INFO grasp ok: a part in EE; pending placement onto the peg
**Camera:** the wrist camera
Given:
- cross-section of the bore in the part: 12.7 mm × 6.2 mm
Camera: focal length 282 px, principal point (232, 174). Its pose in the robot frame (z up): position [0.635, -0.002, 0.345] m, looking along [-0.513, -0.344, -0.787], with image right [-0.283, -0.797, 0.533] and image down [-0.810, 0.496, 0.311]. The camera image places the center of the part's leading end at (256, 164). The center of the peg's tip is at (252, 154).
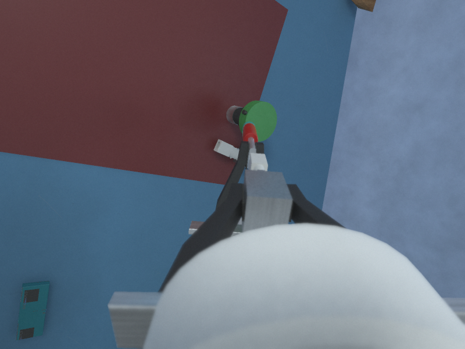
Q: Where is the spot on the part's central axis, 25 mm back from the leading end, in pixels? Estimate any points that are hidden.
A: (258, 177)
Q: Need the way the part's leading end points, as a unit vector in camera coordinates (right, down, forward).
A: [0.01, -0.39, 0.92]
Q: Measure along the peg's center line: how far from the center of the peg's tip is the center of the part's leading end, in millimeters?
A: Can't tell exactly at this size: about 21 to 47 mm. A closer look would help.
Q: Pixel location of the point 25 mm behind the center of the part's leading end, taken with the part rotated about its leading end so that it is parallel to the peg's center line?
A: (258, 177)
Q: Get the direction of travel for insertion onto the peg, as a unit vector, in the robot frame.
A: [-0.16, -0.52, -0.84]
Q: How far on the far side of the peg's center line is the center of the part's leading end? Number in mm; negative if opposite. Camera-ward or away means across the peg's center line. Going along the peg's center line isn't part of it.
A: -0.3
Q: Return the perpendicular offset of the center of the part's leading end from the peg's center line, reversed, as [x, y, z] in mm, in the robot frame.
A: [-0.1, 1.7, -1.1]
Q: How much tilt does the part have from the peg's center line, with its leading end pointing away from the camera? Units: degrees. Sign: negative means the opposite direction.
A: 0
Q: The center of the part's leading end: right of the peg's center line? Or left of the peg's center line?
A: Right
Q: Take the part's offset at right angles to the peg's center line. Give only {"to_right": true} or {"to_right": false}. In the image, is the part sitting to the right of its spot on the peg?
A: {"to_right": true}
